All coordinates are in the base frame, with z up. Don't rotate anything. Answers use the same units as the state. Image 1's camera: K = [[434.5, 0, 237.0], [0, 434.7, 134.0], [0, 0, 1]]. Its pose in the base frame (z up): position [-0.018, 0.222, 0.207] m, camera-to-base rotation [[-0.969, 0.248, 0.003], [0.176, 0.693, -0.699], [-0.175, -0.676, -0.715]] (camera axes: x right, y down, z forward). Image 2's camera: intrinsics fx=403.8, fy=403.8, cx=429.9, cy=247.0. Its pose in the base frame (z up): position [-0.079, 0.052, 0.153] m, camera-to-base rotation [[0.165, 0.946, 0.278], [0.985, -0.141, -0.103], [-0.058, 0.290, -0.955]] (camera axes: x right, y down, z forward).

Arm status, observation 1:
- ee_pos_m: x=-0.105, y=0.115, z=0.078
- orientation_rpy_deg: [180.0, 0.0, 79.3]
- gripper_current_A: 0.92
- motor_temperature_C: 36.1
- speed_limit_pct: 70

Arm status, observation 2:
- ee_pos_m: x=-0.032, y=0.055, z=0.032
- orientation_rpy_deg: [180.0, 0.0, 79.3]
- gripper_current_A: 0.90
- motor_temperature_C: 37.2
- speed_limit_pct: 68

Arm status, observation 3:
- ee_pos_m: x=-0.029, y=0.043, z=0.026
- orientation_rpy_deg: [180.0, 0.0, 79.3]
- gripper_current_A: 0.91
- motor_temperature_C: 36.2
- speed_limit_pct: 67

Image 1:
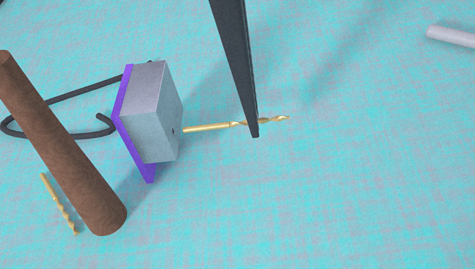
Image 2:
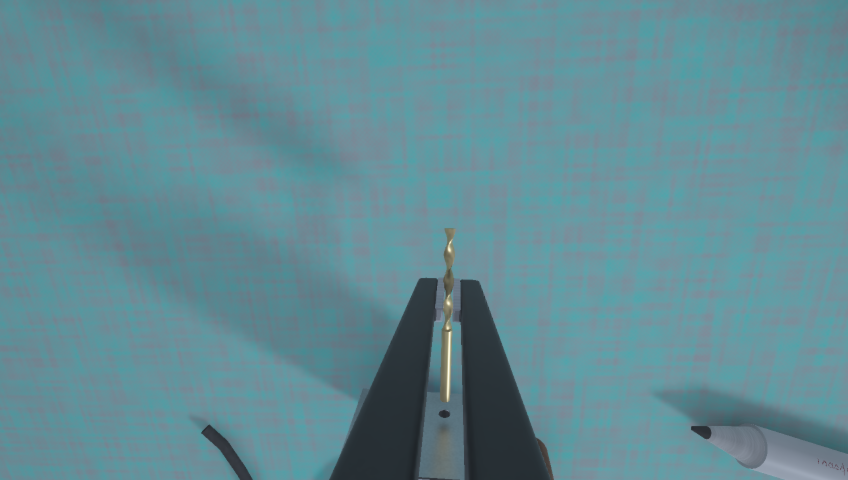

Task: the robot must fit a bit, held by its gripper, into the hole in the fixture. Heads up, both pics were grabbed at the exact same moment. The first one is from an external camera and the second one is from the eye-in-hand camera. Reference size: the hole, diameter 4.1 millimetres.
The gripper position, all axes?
x=-0.029, y=0.043, z=0.026

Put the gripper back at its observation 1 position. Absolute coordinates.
x=-0.105, y=0.115, z=0.078
